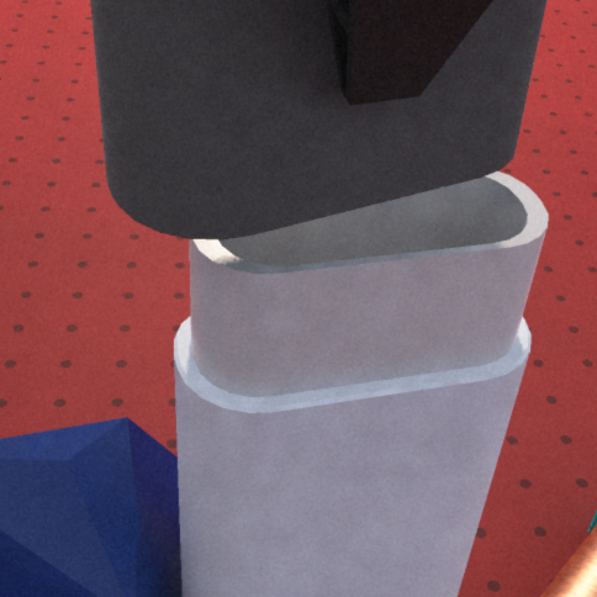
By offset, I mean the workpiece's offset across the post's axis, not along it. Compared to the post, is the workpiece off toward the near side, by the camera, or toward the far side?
Toward the near side, 4.2 mm.
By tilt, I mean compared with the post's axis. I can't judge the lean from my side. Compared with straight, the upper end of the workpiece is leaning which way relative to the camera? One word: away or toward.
away
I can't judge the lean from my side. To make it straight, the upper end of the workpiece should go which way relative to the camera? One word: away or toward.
toward
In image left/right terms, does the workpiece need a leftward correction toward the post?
No
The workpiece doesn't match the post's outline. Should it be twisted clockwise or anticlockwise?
clockwise
